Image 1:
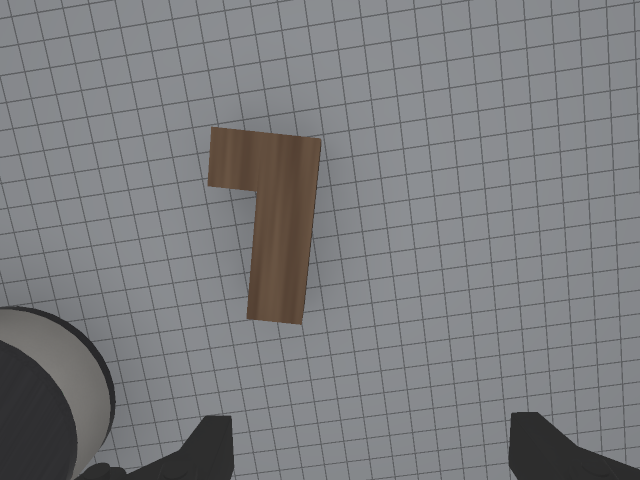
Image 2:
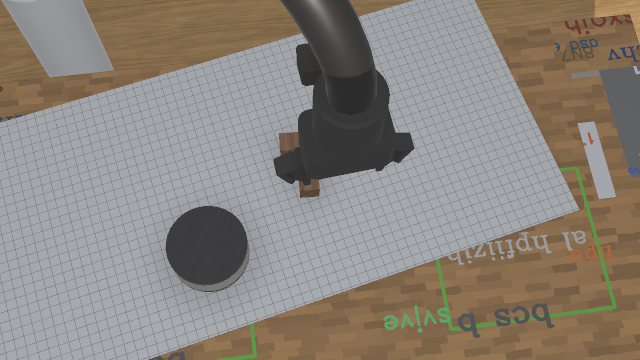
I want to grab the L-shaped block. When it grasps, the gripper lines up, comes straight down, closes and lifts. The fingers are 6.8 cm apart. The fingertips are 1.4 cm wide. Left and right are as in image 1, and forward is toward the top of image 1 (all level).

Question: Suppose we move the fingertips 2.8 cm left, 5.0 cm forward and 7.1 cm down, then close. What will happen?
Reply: It's held firmly, and lifts cleanly.
